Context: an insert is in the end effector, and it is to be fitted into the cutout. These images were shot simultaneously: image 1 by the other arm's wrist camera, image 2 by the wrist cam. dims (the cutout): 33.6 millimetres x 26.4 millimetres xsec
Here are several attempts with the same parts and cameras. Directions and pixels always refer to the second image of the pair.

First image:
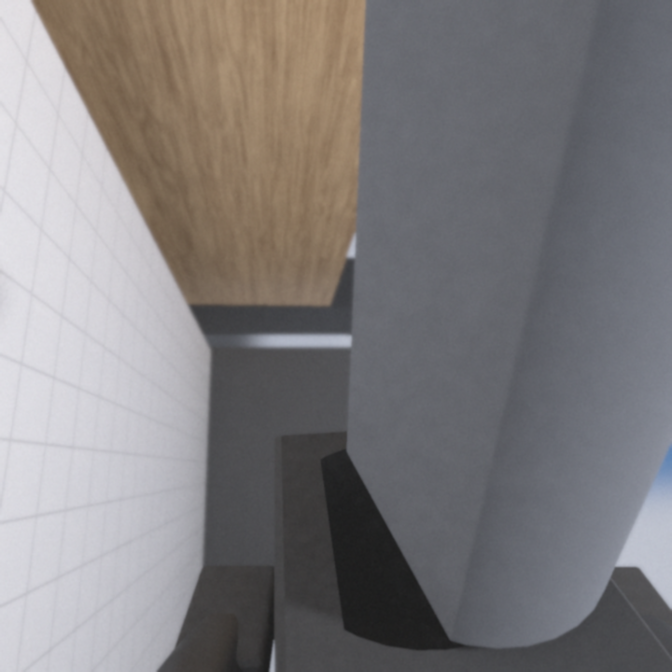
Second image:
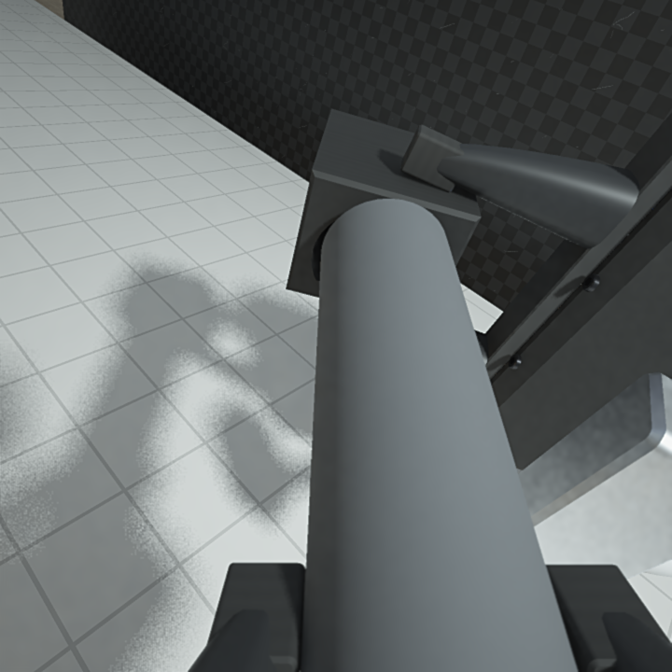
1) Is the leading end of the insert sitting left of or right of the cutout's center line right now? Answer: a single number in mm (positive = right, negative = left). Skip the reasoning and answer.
+3.4
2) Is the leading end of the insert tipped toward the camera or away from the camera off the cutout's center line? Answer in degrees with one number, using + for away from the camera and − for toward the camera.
-1.0
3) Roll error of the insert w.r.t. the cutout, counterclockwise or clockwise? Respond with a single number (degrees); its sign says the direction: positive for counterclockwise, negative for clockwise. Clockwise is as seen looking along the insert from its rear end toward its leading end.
+13.1
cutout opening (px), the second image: x=371, y=265
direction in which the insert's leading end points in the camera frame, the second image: [0.01, -0.69, 0.73]

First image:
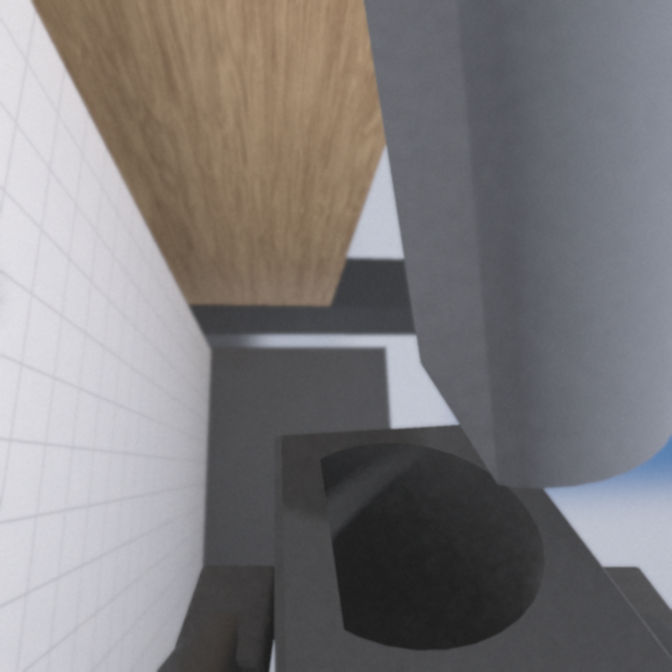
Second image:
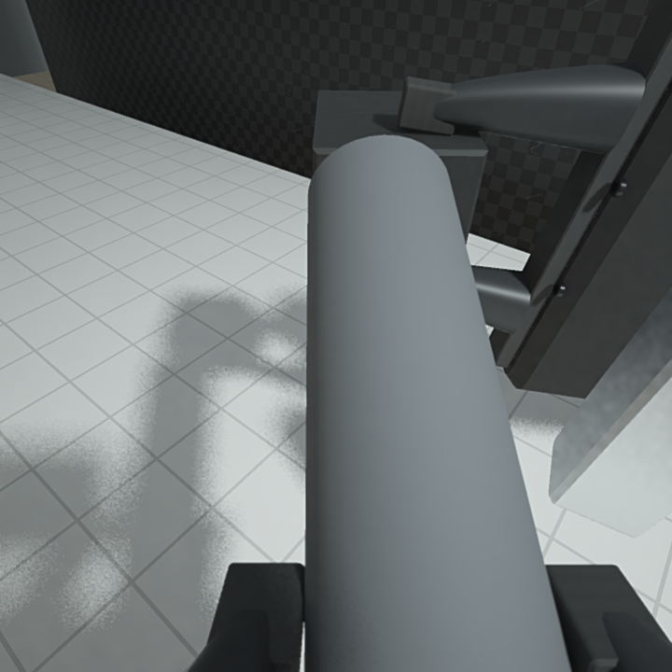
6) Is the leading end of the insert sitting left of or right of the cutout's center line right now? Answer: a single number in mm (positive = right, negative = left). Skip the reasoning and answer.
-2.3
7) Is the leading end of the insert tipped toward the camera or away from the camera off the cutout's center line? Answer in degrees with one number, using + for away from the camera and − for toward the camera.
-12.9
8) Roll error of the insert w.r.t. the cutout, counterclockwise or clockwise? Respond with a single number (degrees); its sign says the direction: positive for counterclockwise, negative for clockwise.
+1.1
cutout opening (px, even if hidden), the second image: x=391, y=228
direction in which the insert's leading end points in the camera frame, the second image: [-0.02, -0.83, 0.56]
